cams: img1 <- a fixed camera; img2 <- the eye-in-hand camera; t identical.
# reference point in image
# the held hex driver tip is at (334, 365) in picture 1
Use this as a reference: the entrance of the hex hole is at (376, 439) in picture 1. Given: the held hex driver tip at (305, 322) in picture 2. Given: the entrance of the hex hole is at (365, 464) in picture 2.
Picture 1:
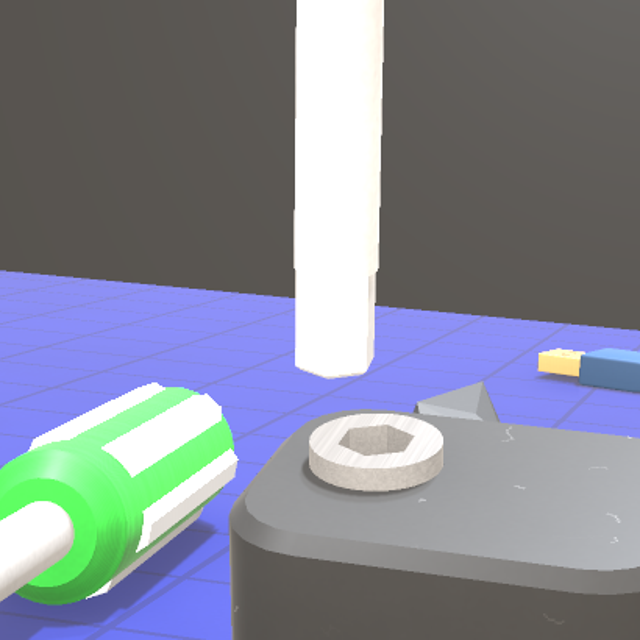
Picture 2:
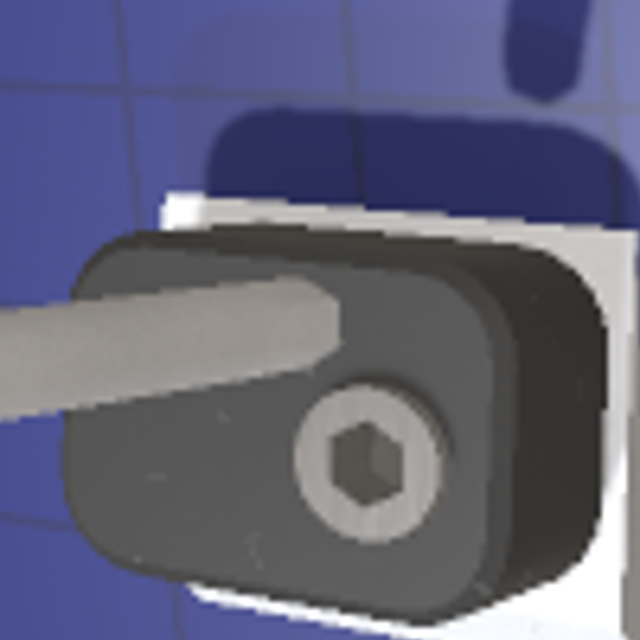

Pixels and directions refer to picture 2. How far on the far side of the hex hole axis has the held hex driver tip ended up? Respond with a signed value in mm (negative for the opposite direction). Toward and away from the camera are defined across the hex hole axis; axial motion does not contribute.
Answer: -4
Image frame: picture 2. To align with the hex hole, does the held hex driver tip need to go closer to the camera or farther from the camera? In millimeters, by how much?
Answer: 4 mm farther
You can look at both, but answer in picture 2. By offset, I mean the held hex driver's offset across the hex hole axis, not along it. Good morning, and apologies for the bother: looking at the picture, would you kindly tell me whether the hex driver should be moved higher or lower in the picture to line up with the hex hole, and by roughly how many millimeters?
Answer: Lower, by 13 mm
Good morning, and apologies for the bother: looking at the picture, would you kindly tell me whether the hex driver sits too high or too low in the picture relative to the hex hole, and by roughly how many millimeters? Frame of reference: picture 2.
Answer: Too high, by 13 mm
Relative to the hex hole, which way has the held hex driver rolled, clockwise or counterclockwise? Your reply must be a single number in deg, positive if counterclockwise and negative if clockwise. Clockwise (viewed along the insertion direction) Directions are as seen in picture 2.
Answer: 6.0
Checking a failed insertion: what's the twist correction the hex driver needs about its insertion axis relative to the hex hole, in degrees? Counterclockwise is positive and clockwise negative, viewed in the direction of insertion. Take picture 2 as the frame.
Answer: -6.0°
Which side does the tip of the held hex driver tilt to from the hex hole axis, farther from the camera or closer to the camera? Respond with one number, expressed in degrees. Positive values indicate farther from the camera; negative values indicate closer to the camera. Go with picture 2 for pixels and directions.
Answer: -1.3
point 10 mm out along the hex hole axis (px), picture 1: (376, 350)
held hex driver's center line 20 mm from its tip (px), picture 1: (337, 164)
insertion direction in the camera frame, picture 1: [0.00, 0.96, 0.28]
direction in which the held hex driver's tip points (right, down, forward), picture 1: [-0.03, 0.96, 0.28]
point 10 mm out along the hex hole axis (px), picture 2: (317, 476)
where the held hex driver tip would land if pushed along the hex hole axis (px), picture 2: (372, 312)
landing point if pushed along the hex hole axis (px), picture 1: (335, 496)
